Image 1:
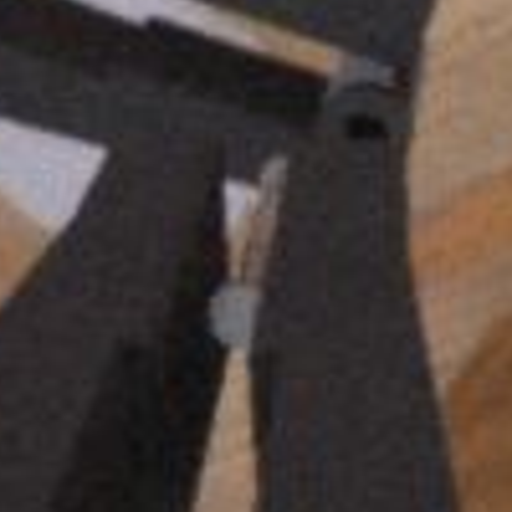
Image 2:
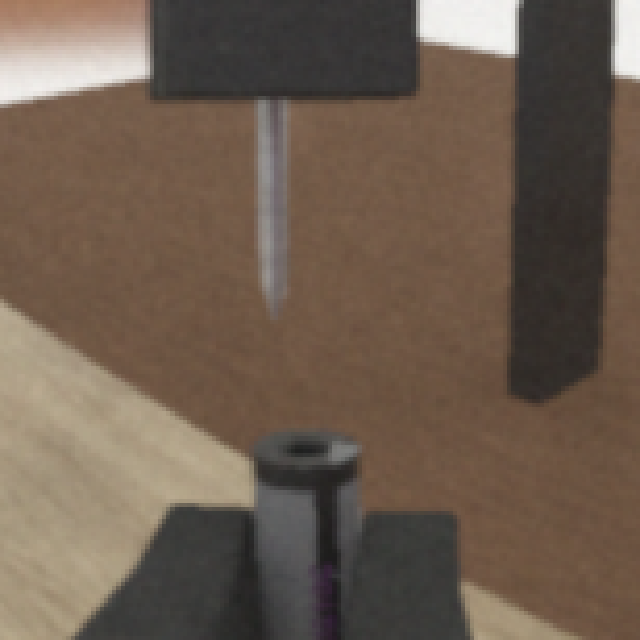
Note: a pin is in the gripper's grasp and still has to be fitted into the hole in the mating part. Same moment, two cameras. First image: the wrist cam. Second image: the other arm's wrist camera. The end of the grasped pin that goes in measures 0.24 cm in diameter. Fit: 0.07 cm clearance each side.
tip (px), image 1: (281, 155)
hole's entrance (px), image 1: (363, 134)
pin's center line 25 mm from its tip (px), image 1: (250, 294)
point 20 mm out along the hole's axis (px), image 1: (338, 225)
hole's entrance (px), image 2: (305, 447)
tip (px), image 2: (275, 319)
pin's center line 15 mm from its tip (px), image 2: (271, 130)
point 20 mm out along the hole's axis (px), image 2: (300, 221)
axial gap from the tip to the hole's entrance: 13.1 mm
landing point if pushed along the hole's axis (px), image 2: (279, 473)
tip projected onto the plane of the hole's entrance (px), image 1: (303, 101)
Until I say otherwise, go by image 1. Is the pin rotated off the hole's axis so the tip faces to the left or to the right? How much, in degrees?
left, 4 degrees
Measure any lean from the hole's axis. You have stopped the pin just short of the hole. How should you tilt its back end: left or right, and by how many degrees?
Left, 4°
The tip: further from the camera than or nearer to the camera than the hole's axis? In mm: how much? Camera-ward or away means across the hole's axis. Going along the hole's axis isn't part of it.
nearer, 1.3 mm
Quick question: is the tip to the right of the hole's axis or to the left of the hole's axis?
left
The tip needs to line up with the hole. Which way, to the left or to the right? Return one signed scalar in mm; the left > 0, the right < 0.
-6.4
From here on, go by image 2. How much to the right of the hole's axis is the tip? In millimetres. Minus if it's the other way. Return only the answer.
-2.2
